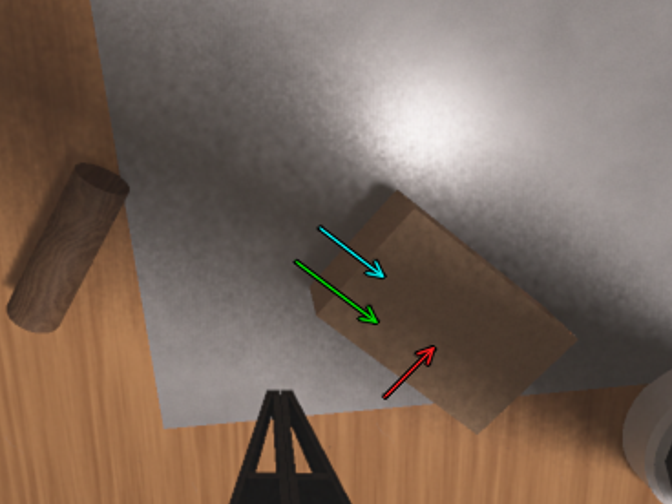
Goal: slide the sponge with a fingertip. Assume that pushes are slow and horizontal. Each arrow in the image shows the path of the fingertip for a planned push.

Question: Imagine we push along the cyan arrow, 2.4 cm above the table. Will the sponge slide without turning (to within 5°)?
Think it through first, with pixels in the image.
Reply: The push goes from (320, 228) to (382, 276).
In the image, it goes mostly right.
The center of mass is at (437, 311). Projected to the push's height, it's at (443, 321).
The push's line passes through the center of mass.
Pushing right, through the center of mass, slides it with almost no turn.
Answer: Yes.
